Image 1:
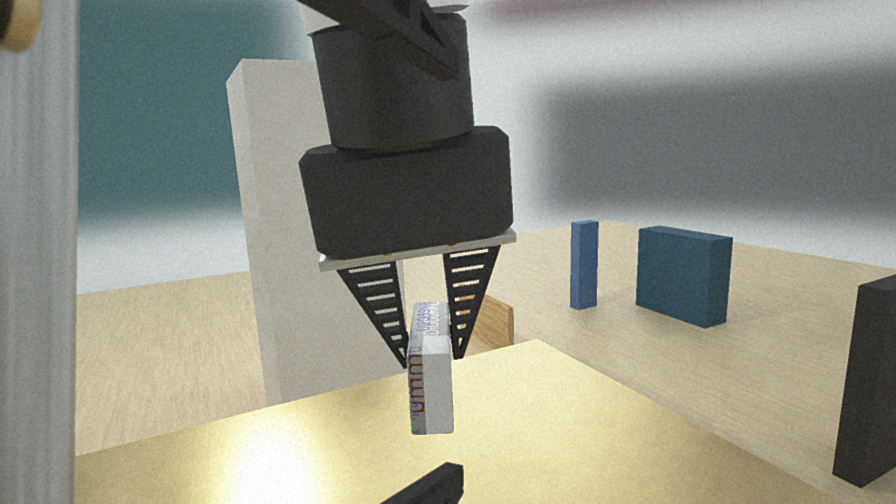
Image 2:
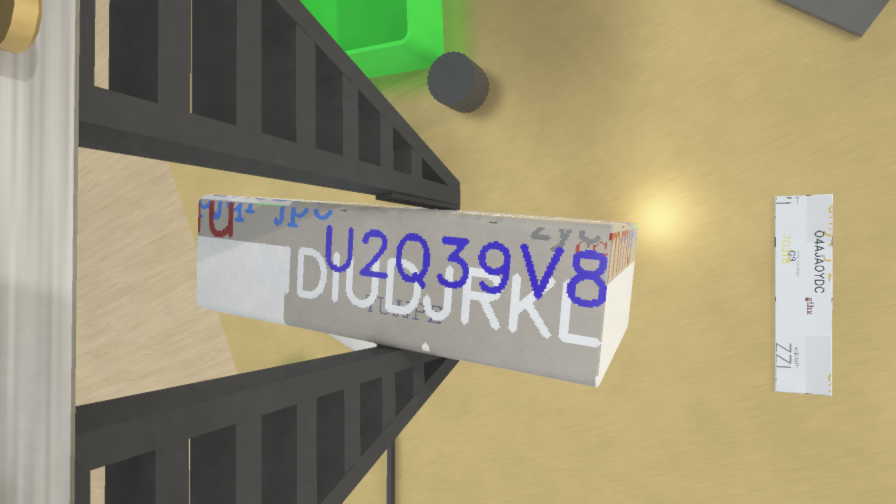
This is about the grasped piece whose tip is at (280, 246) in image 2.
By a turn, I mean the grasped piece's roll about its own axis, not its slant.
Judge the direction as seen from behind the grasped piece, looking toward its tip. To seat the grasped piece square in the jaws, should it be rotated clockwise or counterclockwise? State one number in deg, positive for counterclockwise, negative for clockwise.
-4.7

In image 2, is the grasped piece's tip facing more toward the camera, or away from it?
away

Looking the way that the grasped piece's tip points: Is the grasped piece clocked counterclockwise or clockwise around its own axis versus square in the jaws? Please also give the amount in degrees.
counterclockwise, 4.7 degrees

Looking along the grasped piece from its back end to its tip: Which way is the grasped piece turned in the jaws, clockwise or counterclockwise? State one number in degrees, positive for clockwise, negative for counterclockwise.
-4.7
